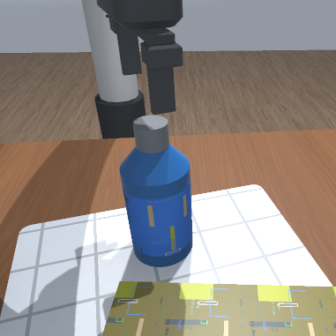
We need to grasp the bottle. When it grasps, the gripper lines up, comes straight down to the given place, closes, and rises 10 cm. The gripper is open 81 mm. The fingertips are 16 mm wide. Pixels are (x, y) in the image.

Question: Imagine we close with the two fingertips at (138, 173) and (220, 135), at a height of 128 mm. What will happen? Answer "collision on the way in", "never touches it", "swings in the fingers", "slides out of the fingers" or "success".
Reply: never touches it
